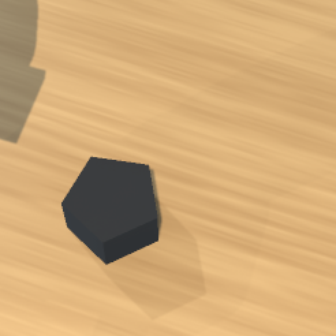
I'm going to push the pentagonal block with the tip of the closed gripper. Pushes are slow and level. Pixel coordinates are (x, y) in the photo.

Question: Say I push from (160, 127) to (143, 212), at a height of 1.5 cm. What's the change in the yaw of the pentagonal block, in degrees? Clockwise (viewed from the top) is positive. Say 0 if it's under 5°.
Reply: 30
